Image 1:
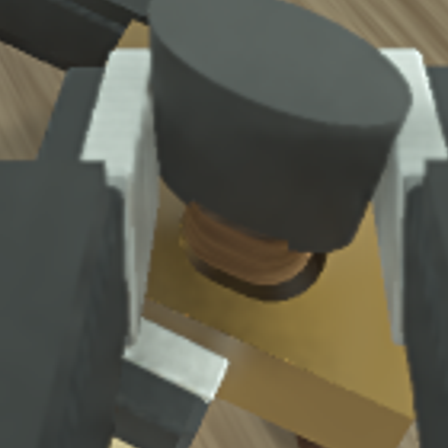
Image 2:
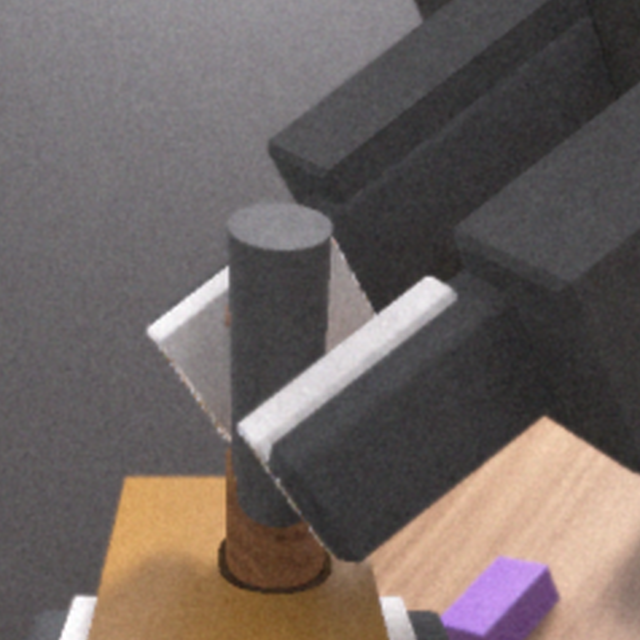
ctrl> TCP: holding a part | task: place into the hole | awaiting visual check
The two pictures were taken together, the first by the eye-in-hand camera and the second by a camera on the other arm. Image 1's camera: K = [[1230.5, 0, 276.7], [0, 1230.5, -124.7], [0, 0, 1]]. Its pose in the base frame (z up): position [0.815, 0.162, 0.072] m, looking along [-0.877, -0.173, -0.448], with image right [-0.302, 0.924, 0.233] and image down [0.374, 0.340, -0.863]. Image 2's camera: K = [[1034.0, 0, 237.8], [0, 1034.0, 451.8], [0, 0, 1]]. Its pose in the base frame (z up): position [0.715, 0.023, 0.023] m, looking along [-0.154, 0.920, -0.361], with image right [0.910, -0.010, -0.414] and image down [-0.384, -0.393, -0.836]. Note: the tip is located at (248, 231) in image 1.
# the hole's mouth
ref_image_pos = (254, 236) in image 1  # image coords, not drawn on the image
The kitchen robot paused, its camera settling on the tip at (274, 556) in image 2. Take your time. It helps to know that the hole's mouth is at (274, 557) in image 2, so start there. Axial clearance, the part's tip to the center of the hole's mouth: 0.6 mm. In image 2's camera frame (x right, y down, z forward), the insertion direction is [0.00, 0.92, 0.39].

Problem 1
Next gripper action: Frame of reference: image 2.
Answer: Move the part 1 mm away from the camera. Then guide it straight in.
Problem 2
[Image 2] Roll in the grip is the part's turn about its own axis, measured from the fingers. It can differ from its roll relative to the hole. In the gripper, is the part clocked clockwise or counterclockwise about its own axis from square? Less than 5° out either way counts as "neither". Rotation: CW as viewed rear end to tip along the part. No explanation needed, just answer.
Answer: Clockwise
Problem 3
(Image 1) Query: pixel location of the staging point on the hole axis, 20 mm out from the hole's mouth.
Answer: (266, 168)
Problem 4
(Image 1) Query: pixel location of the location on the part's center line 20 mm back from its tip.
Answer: (259, 162)
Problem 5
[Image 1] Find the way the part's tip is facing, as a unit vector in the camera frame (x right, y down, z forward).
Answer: [-0.09, 0.63, 0.77]
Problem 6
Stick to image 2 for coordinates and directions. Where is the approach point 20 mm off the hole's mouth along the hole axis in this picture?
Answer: (276, 421)
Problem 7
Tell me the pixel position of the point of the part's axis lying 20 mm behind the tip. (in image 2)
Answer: (276, 419)
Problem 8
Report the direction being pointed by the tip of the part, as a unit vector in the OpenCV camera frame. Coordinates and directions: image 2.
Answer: [0.00, 0.92, 0.39]
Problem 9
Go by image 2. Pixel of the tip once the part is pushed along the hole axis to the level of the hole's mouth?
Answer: (274, 560)
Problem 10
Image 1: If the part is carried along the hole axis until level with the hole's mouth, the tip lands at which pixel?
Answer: (247, 233)
